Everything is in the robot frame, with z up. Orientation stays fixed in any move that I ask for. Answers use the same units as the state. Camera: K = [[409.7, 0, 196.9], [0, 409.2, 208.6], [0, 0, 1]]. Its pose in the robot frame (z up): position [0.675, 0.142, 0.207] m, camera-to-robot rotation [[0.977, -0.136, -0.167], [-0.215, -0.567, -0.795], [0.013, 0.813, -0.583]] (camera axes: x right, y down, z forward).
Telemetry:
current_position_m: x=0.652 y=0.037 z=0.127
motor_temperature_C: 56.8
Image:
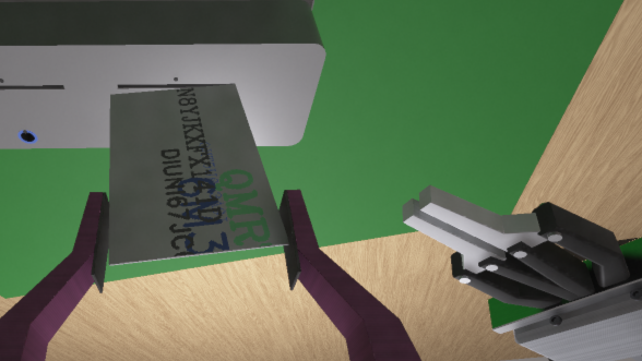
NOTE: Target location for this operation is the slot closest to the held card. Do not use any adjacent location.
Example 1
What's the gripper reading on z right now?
0.127
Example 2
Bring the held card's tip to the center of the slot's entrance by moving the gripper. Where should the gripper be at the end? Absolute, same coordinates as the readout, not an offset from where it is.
x=0.651 y=0.028 z=0.113
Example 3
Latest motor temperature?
56.8 C
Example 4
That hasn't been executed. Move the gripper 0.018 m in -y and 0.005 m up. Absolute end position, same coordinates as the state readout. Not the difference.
x=0.652 y=0.019 z=0.132
